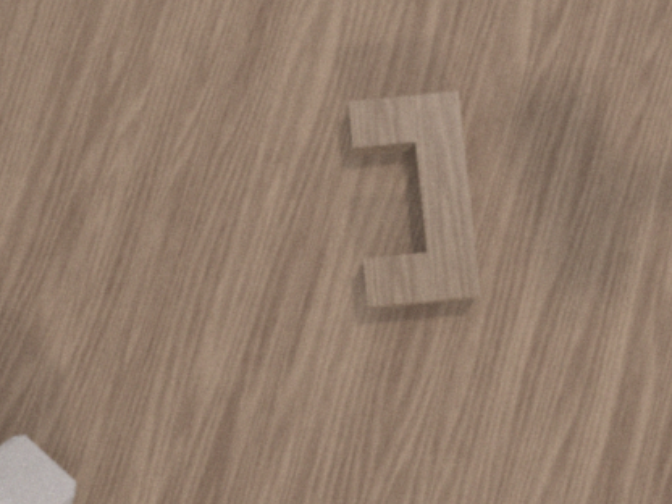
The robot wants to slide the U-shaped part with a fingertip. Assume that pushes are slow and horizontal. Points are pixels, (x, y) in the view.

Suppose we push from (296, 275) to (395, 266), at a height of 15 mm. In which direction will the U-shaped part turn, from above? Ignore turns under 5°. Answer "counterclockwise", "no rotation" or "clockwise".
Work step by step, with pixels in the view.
In the view, it goes mostly right.
The center of mass is at (423, 199).
The push's line passes below the center of mass.
Pushing right, below the center of mass, turns it counterclockwise.
Answer: counterclockwise
